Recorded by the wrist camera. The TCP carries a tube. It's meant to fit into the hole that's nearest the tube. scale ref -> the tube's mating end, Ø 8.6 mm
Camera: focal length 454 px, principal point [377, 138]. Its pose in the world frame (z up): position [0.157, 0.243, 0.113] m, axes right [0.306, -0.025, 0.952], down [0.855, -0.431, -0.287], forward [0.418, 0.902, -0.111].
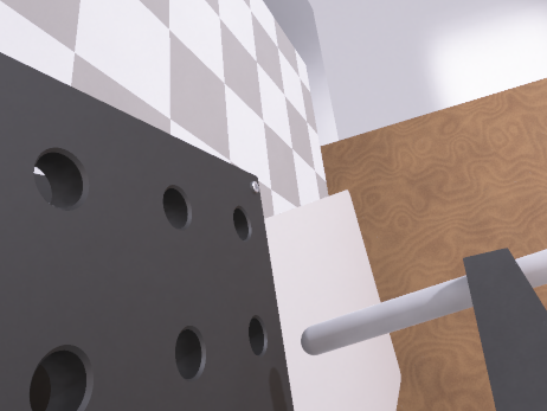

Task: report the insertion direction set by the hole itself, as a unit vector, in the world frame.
[0.00, 0.00, -1.00]
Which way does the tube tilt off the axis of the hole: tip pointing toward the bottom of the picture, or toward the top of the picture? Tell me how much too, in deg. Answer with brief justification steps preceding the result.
Tip at [302, 343]
50 mm back along its center line: [459, 294]
If it were straight, that would be at [462, 303]
The difference has a component of 9.8 px toward the top of the picture
At about 3.72 px/mm, that's 9.8 / 3.72 = 2.6 mm
Its rear end leans asin(2.6 / 50) = 3° that way, so its tip points toward the bottom of the picture
Answer: Down, 3°
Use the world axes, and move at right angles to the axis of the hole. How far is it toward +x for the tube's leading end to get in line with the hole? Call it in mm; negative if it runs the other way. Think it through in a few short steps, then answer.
Move toward the bottom of the picture ≈ -5.3 mm, along [0.70, -0.71, 0.00]
Move away from the viewer ≈ -5.2 mm, along [0.71, 0.70, 0.00]
x: -5.3 × 0.7 + -5.2 × 0.71 = -7.4 mm
Answer: -7.4
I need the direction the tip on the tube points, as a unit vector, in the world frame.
[0.08, 0.01, -1.00]
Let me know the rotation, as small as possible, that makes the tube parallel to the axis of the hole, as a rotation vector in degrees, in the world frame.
[-1, 5, 0]
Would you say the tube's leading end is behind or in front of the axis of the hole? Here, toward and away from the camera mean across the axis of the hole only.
Behind
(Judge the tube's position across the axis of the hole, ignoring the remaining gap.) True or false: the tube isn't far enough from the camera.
False
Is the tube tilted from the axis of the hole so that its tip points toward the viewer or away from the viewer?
Away
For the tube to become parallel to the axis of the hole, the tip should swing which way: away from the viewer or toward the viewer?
Toward
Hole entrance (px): [258, 335]
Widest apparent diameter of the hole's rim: 38 px
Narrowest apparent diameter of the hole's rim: 16 px
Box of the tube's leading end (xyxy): [299, 337, 305, 350]
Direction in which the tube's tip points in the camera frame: [-0.92, 0.35, 0.15]
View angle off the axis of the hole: 64°
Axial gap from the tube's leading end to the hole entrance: 11.2 mm
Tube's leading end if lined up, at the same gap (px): [293, 326]
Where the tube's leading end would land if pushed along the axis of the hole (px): [268, 352]
